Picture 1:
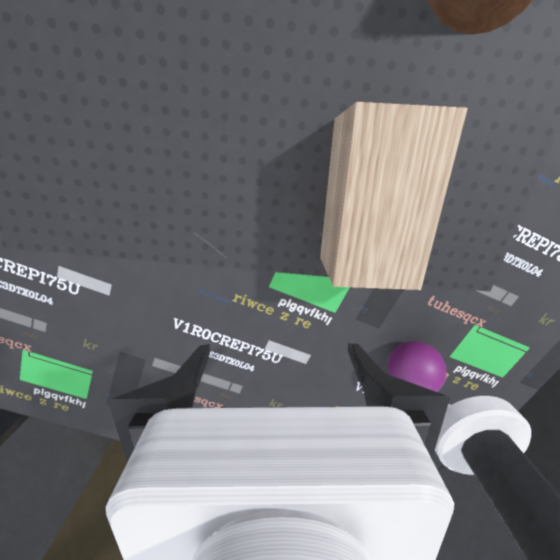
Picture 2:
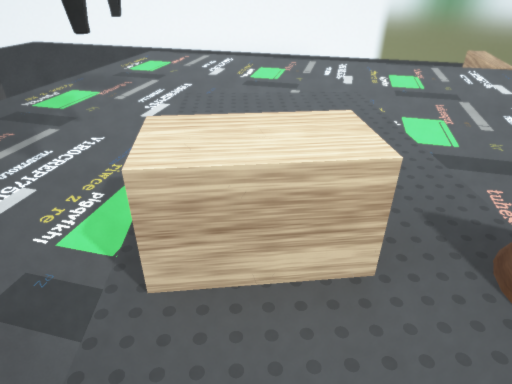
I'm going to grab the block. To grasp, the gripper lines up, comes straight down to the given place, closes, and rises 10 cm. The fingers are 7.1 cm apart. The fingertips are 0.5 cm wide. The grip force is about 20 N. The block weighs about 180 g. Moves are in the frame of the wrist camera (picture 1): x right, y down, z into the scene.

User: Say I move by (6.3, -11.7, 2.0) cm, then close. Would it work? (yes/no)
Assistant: yes

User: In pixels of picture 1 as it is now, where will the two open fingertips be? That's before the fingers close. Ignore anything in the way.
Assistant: (325, 140) and (446, 140)

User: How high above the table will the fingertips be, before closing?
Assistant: 3.0 cm

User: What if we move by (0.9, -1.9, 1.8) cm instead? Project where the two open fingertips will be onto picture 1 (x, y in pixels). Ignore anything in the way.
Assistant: (233, 307) and (355, 306)

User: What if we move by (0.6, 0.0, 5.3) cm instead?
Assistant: (238, 329) and (338, 328)

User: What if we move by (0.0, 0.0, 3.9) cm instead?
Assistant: (225, 333) and (333, 332)

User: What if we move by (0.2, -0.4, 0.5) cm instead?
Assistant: (216, 338) and (348, 337)
